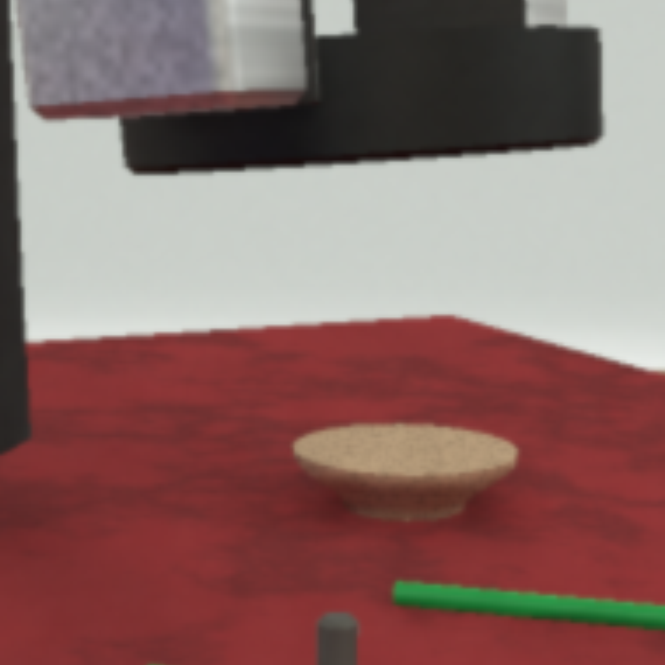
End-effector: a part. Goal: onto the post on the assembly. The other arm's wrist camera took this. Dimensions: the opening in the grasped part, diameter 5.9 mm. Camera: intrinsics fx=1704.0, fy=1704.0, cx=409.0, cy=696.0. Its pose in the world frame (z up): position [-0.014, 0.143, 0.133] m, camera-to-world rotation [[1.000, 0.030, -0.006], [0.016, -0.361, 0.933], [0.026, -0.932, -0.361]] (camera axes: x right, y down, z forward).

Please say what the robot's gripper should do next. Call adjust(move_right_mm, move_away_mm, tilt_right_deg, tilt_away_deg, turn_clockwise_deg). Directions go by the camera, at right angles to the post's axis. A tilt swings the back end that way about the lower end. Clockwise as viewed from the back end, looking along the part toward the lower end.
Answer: adjust(-2.0, -2.0, 5, -3, 0)

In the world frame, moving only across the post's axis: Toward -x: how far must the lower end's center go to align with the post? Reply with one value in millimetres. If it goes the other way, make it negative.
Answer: +1.9

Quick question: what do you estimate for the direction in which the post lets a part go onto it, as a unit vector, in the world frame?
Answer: [0.00, 0.00, -1.00]

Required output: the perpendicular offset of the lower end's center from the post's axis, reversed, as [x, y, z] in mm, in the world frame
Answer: [-1.9, -2.1, 0.0]

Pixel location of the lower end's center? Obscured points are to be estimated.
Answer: (364, 159)

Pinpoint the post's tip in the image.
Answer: (337, 616)

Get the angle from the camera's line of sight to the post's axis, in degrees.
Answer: 71°

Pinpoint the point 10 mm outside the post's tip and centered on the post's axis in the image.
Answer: (338, 523)

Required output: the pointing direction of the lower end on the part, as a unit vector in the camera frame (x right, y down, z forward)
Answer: [0.06, 0.95, 0.31]

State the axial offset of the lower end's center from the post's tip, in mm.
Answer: 45.5 mm

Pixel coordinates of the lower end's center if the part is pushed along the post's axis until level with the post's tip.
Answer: (357, 610)
